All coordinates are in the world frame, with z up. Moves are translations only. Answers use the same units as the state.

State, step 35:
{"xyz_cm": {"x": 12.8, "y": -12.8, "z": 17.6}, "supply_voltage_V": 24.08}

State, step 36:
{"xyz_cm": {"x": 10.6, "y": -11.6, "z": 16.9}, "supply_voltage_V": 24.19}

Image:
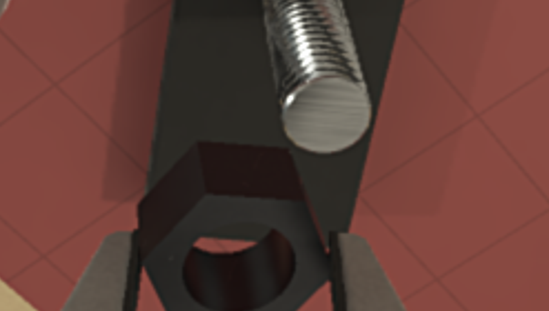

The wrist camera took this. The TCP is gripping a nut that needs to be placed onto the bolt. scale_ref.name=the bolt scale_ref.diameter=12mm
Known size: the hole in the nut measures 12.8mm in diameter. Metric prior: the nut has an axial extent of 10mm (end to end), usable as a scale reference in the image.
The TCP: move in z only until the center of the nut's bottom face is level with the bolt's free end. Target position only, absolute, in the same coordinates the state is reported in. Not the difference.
{"x": 10.6, "y": -11.6, "z": 15.8}

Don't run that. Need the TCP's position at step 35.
{"x": 12.8, "y": -12.8, "z": 17.6}

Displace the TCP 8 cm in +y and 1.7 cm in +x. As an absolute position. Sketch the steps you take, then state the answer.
Now at {"x": 10.6, "y": -11.6, "z": 16.9}
Move by {"x": 1.7, "y": 8.0, "z": 0.0}
x: 10.6 + 1.7 = 12.3
y: -11.6 + 8.0 = -3.6
z: 16.9 + 0.0 = 16.9
Answer: {"x": 12.3, "y": -3.6, "z": 16.9}
